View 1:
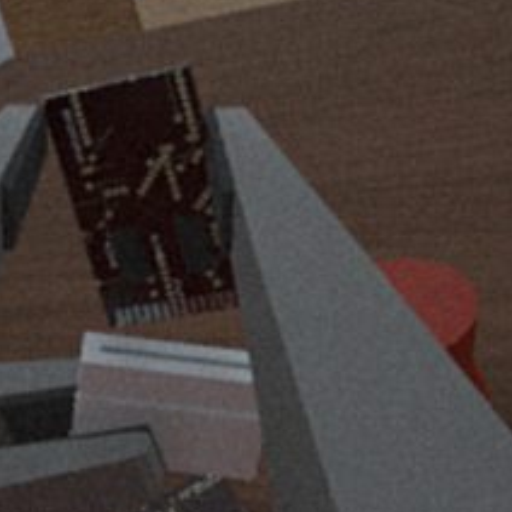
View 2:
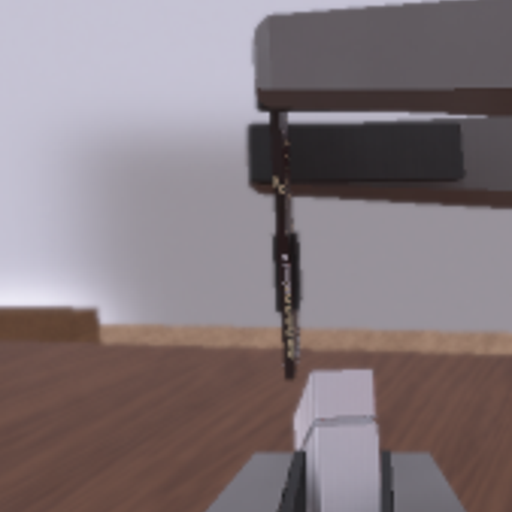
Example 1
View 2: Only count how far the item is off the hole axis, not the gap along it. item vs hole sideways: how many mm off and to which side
6 mm, left

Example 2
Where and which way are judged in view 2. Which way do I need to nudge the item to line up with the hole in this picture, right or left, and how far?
Right, 6 mm

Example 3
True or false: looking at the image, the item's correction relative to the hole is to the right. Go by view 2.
True

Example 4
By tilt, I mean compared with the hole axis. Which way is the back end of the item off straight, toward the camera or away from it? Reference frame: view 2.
Toward the camera, by 23°.

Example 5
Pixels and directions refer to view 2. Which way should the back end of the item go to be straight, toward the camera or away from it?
Away from the camera, by 23°.

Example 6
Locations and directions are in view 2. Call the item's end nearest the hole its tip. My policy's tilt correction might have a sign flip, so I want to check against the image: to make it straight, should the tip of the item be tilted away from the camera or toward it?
The tip should be tilted toward the camera.
